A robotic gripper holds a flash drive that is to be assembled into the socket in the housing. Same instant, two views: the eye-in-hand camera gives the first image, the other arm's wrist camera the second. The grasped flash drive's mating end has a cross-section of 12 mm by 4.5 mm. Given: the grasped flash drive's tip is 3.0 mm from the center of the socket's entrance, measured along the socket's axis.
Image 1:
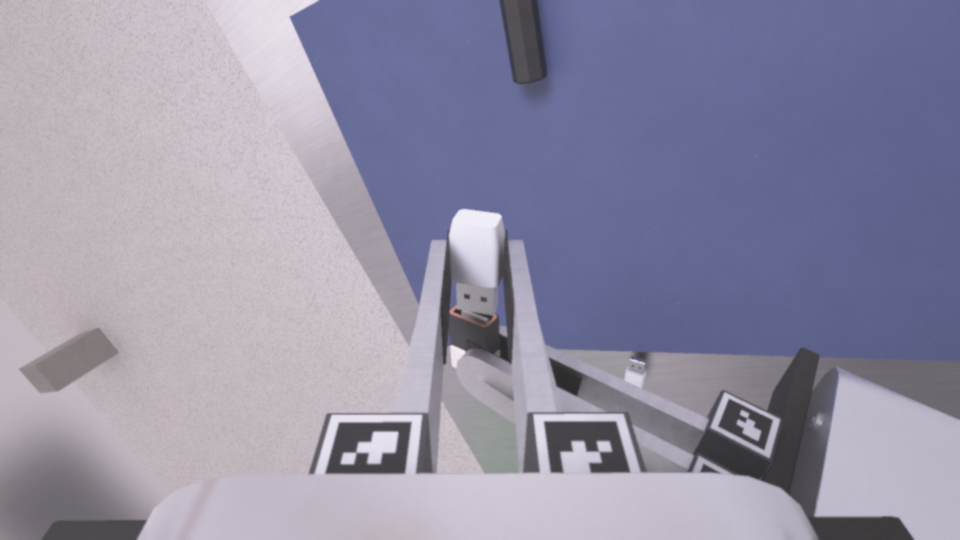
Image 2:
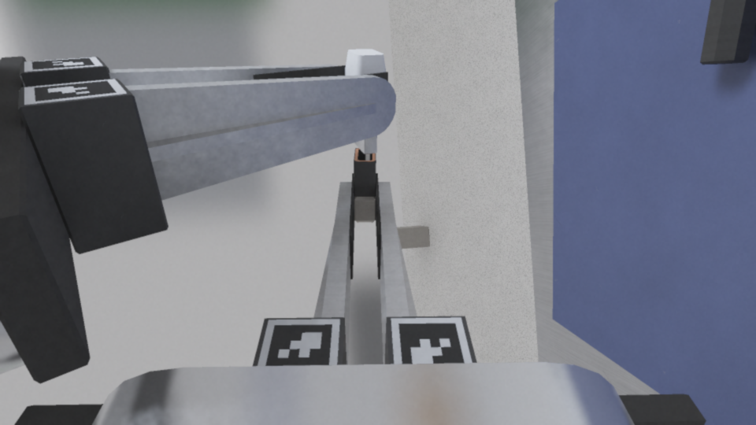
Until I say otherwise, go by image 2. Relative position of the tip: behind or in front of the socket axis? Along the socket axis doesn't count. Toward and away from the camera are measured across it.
in front
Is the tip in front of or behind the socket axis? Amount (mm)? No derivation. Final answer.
2 mm in front
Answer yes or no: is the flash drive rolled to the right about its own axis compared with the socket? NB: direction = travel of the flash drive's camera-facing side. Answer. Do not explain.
yes
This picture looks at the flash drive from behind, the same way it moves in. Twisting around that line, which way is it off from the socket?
Counterclockwise.
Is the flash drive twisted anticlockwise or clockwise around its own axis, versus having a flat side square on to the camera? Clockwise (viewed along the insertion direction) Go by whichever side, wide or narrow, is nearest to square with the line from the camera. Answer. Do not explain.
anticlockwise
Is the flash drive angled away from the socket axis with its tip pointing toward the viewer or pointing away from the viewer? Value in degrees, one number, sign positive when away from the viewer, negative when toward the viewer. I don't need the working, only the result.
3
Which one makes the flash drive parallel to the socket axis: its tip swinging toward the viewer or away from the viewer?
toward
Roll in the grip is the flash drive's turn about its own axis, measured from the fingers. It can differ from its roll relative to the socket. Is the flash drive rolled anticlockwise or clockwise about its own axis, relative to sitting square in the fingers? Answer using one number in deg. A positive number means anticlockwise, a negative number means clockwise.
-16
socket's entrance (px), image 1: (472, 314)
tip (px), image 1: (477, 308)
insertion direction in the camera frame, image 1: [0.04, 0.84, 0.54]
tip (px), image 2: (365, 148)
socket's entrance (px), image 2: (365, 154)
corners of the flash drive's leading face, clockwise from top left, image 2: (353, 143), (365, 141), (377, 153), (364, 154)
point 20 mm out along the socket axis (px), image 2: (365, 97)
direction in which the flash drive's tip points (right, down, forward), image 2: [-0.02, 0.88, 0.48]
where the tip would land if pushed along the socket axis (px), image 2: (365, 156)
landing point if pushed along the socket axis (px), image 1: (477, 316)
